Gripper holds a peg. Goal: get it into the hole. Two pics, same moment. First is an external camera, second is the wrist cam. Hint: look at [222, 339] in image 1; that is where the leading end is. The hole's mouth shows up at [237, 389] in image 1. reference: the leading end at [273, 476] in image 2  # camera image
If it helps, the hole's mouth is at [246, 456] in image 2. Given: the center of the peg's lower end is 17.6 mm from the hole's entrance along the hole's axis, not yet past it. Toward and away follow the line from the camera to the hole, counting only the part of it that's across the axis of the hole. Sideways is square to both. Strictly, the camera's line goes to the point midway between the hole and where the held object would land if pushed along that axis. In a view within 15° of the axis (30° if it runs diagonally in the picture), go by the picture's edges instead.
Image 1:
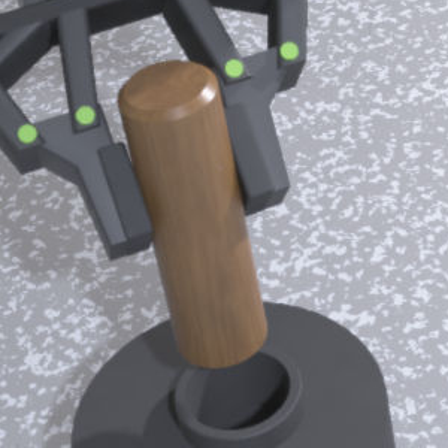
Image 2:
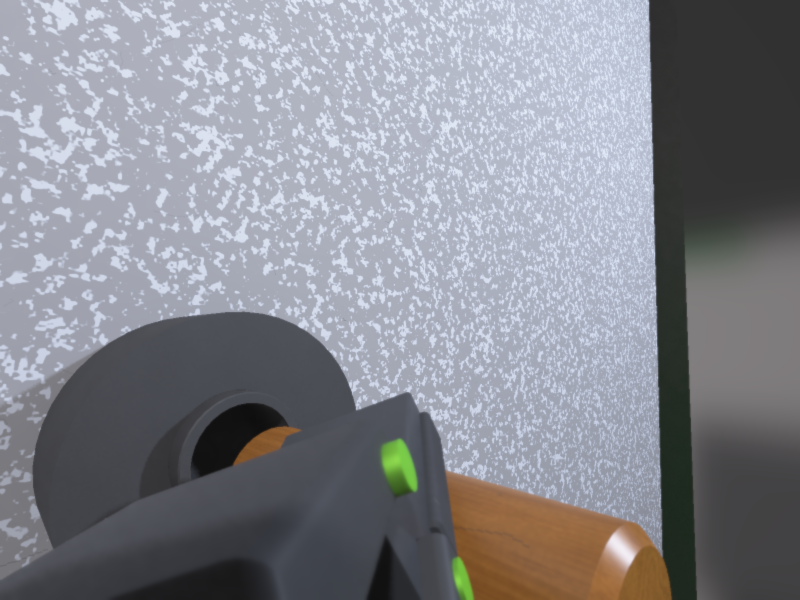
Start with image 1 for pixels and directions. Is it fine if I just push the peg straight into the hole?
Yes. It's lined up and straight, so guide it straight in.
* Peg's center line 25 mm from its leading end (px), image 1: [207, 270]
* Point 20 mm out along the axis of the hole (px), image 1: [225, 336]
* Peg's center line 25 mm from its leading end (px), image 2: [331, 503]
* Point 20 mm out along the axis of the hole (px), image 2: [281, 472]
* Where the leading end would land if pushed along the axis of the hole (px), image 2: [242, 462]
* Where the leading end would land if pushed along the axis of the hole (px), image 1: [233, 385]
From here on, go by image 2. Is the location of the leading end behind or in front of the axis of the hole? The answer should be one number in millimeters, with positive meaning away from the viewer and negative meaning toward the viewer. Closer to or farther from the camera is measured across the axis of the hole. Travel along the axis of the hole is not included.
-0.2
